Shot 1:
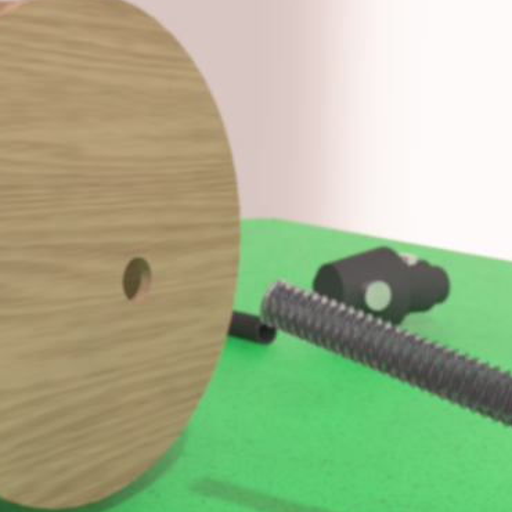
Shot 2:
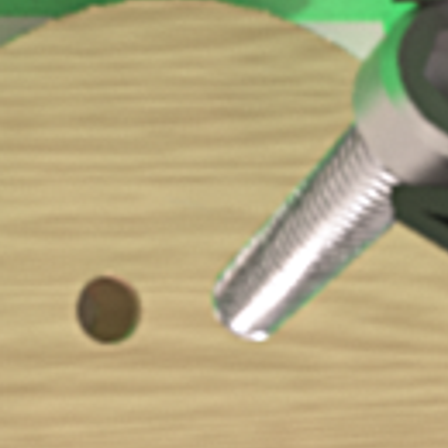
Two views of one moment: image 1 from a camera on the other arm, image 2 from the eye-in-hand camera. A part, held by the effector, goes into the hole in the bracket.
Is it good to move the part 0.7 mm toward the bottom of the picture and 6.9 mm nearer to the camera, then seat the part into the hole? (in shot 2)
No. Swing the part's rear end 16° toward the bottom of the picture and 5° further from the camera, pivoting on its tip. Then make that move, and push it straight in.
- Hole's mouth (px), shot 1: [137, 279]
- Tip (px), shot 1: [271, 300]
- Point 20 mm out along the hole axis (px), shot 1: [195, 286]
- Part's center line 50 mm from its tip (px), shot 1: [471, 383]
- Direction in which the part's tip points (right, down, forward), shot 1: [-0.77, -0.33, 0.55]
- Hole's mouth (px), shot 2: [109, 309]
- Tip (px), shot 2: [247, 302]
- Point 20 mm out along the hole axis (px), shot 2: [144, 309]
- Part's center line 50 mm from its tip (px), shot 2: [368, 180]
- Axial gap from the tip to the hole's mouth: 47.8 mm
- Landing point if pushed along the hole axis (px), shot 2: [144, 305]
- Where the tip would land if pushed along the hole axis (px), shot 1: [121, 284]
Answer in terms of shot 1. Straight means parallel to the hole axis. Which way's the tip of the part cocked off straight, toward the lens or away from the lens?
Toward
